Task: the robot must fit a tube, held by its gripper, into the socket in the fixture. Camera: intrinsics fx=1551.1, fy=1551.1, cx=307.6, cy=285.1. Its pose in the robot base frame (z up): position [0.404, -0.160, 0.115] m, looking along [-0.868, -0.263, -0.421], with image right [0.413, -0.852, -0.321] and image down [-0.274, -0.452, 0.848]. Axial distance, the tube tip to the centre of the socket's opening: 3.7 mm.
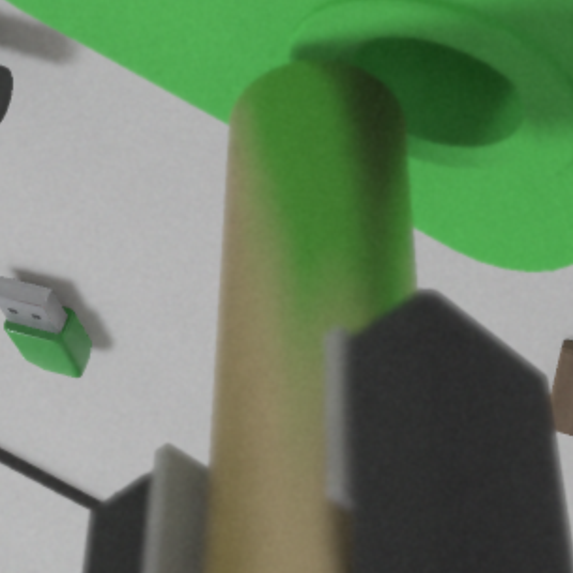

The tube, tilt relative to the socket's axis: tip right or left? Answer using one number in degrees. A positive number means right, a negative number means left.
-14
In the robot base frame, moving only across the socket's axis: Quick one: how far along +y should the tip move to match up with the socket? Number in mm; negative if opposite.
-7
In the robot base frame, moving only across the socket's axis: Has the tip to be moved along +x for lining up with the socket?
Yes
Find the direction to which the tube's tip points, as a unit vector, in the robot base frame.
[-0.43, 0.12, -0.89]
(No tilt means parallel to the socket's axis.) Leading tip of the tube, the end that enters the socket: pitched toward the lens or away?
Away
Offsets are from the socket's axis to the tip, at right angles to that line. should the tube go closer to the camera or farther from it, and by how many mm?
closer to the camera, 5 mm
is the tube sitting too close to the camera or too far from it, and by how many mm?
too far from the camera, 5 mm
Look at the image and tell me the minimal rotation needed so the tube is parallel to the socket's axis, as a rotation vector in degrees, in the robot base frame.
[-7, -26, 0]
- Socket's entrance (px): (431, 105)
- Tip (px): (317, 132)
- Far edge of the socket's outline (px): (412, 149)
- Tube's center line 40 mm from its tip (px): (319, 488)
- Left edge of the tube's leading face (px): (231, 113)
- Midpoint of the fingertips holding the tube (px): (308, 431)
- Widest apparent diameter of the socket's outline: 184 px
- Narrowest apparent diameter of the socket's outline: 100 px
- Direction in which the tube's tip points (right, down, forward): [0.00, -0.69, 0.72]
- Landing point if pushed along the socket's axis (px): (330, 98)
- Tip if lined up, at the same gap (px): (418, 140)
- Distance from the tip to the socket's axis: 10 mm
